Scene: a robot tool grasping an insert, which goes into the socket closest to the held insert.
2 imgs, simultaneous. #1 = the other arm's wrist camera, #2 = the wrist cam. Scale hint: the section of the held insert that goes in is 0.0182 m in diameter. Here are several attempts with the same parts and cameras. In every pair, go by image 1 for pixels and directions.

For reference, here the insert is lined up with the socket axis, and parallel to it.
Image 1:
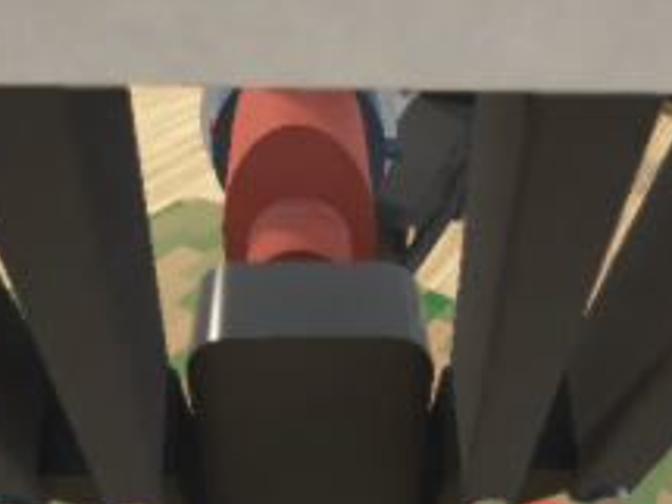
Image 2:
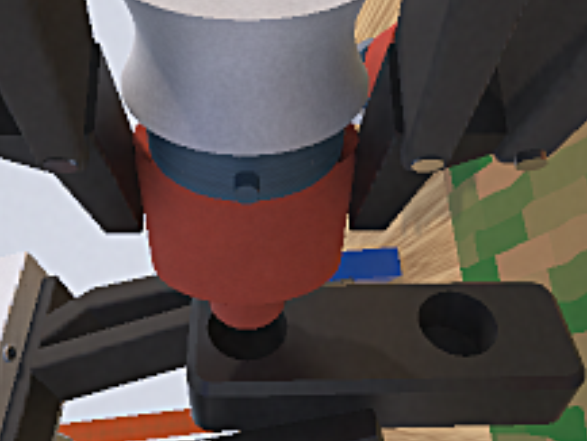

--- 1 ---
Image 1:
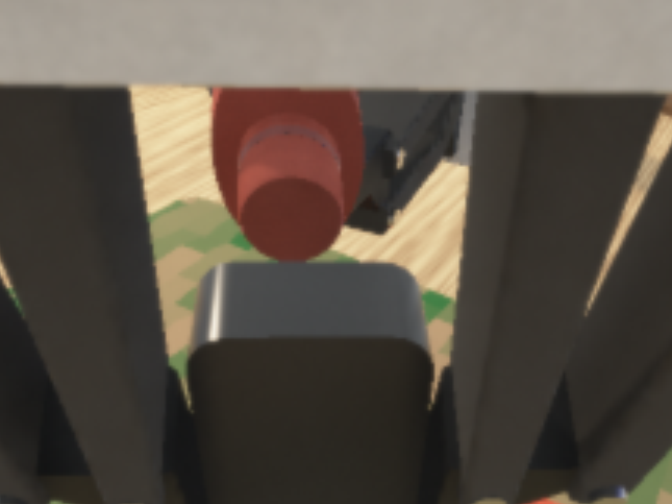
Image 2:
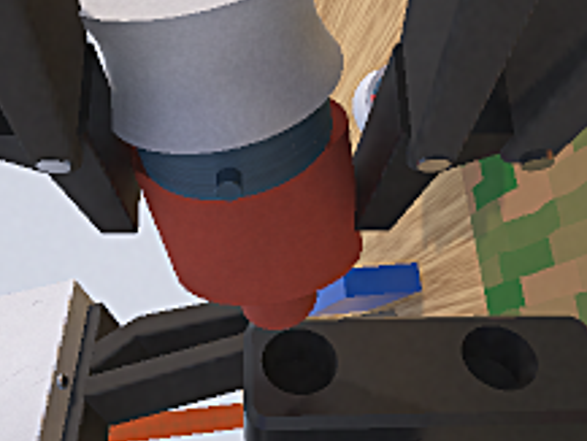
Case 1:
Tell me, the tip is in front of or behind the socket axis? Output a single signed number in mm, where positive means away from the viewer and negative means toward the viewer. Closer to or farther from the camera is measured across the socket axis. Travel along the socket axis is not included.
-5.9

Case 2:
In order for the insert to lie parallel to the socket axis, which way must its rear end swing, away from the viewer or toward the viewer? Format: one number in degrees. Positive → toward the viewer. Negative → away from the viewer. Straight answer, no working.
-11
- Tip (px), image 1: [291, 222]

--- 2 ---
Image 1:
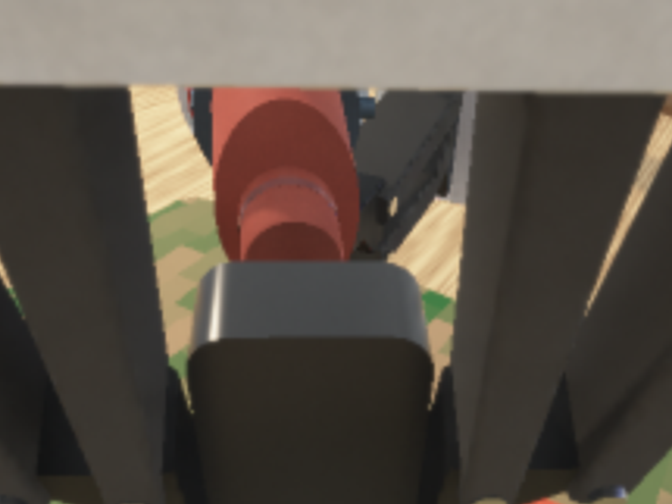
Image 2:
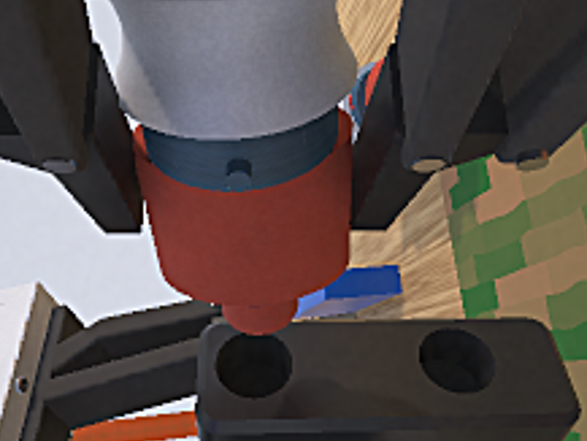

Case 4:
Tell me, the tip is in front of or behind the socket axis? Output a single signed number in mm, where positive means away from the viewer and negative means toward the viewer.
1.5

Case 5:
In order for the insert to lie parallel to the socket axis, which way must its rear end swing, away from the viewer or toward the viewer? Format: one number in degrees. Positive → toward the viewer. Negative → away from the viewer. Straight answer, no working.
-4
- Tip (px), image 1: [293, 266]

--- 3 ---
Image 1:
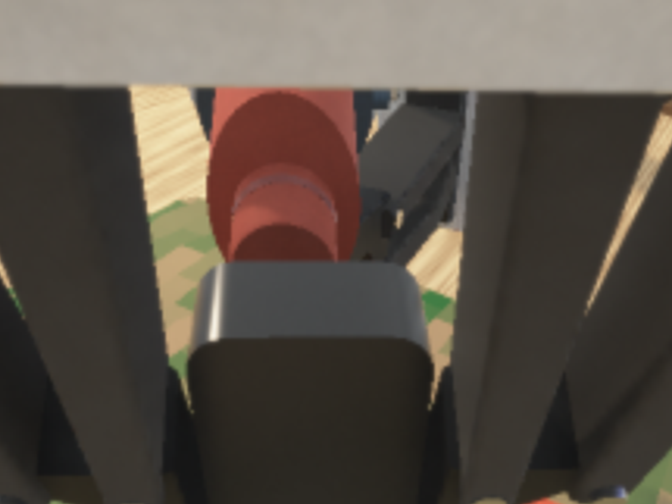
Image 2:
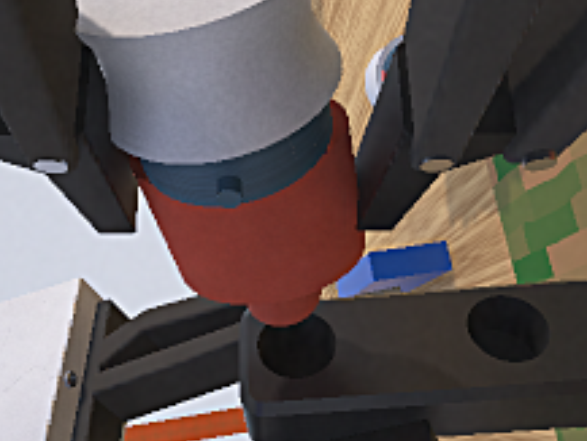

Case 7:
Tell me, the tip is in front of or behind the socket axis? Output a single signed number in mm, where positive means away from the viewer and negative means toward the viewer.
-1.8

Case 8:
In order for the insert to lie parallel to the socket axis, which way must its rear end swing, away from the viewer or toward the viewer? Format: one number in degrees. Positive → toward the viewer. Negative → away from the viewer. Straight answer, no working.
-6
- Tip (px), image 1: [283, 269]

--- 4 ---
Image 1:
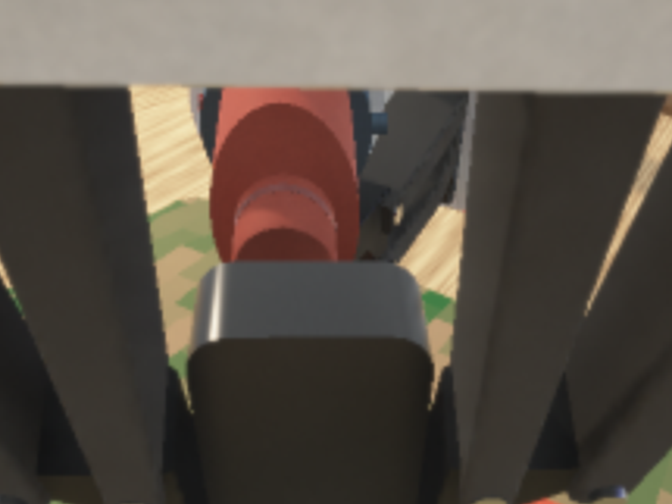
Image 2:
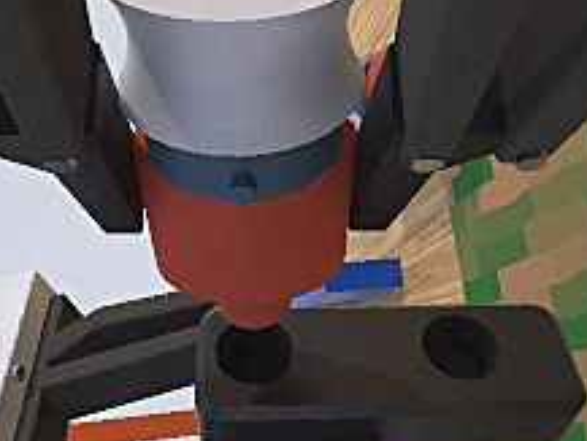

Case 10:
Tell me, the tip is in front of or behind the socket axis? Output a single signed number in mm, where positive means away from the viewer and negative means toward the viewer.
-0.1

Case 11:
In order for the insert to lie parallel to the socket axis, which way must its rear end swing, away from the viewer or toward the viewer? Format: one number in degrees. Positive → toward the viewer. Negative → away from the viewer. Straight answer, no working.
-2
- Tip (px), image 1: [284, 274]
